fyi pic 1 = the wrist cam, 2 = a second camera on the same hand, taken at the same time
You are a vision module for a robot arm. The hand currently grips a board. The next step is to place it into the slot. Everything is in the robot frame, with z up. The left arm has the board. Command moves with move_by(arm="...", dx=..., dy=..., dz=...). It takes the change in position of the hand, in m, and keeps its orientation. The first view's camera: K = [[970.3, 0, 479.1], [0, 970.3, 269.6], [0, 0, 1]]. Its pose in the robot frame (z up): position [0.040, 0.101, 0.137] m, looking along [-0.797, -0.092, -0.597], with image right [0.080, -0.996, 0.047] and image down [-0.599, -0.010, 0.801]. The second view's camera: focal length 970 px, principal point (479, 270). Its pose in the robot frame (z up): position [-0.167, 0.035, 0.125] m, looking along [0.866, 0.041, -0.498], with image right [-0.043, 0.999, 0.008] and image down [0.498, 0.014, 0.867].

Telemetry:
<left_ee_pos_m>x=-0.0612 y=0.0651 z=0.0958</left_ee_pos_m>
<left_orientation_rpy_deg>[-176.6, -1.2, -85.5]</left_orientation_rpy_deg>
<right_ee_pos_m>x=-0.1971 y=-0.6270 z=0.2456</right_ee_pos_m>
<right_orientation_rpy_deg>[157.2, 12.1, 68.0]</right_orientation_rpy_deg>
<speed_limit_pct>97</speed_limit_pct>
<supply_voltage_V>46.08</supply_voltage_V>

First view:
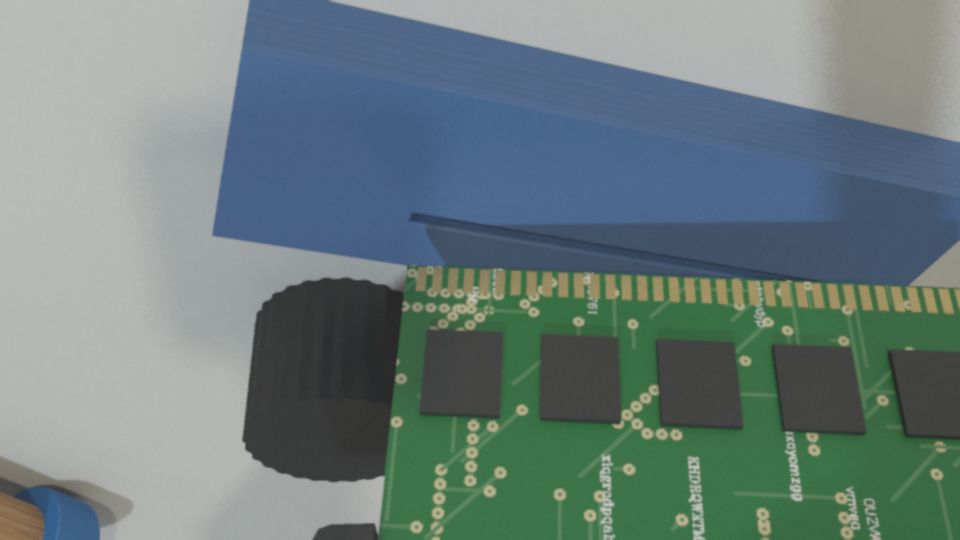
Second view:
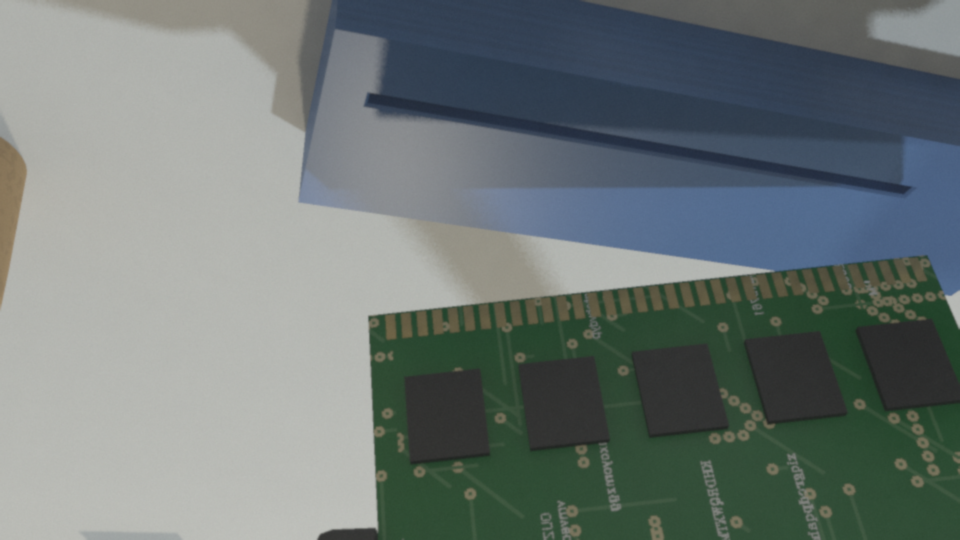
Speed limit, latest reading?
97%
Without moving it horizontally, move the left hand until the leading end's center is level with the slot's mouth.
move_by(arm="left", dx=0.0000, dy=0.0000, dz=-0.0128)
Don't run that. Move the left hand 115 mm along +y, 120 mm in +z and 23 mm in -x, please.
move_by(arm="left", dx=-0.0230, dy=0.1150, dz=0.1200)
